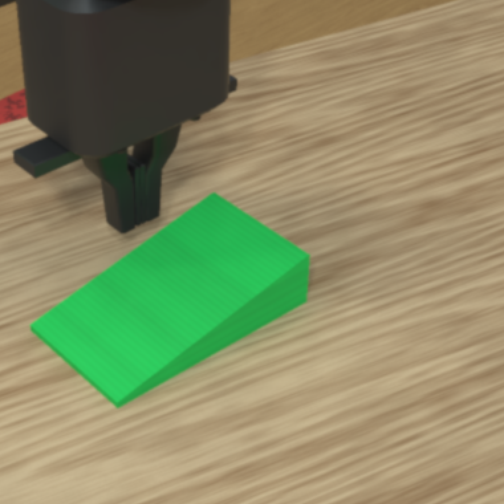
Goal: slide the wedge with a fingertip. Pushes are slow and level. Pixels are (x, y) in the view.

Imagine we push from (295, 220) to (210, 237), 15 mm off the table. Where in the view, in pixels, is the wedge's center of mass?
(193, 287)

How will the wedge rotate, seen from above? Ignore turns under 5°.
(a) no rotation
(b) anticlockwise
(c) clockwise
b
